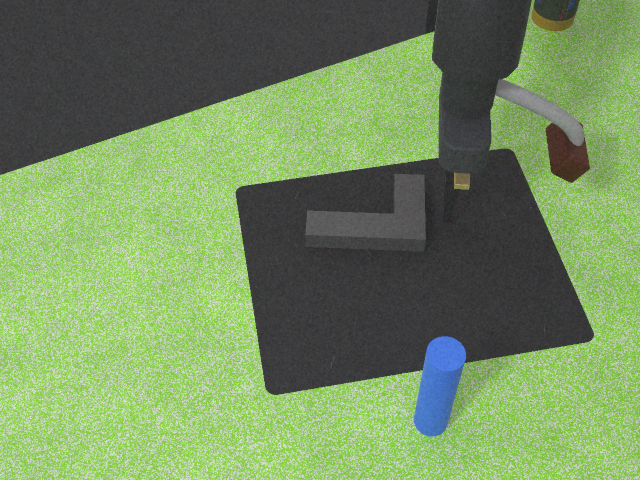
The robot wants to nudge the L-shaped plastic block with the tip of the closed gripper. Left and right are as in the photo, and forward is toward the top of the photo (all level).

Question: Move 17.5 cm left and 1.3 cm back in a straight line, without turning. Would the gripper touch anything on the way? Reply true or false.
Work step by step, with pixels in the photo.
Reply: Path of the gripper's tip: (445, 219) to (265, 231)
Height above the table: 0.6 cm to 0.6 cm
After 1.8 cm, a finger hits the L-shaped plastic block at (425, 218).
Answer: true
